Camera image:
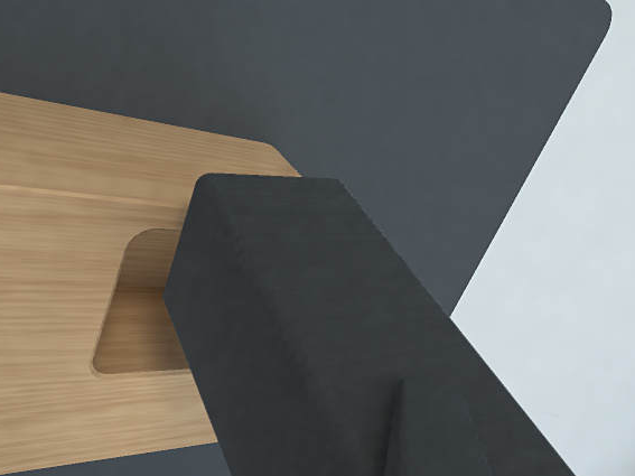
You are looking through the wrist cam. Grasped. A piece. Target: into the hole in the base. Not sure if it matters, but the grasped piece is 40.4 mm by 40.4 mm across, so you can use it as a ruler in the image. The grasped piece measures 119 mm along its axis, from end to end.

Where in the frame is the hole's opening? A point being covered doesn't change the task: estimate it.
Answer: (197, 307)

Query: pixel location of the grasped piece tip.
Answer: (253, 237)

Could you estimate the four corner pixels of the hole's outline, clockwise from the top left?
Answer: (135, 230), (296, 242), (245, 367), (88, 378)

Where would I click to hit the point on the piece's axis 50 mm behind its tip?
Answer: (338, 384)

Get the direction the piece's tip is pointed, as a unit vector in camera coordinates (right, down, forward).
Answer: [-0.50, -0.57, 0.65]

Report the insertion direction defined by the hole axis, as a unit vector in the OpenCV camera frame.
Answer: [-0.53, -0.48, 0.70]

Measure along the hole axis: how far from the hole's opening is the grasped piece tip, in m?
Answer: 0.006 m

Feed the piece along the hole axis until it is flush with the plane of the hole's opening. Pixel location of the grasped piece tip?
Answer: (244, 225)

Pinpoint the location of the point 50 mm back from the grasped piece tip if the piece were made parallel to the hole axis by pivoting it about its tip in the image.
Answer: (344, 365)

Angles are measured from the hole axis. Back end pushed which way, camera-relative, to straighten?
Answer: Toward the camera.

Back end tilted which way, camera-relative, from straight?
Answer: Away from the camera.

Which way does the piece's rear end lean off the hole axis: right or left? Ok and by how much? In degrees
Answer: Left, 3°

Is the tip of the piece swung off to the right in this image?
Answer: Yes.

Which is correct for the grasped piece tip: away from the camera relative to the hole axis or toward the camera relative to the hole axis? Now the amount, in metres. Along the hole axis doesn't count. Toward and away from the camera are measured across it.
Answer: Toward, 0.017 m

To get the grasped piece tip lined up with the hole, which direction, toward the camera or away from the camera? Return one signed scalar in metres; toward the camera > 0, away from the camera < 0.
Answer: -0.017

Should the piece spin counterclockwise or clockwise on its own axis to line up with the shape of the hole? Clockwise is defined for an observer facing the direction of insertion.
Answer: Clockwise

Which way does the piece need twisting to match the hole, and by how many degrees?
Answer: Clockwise, 6°
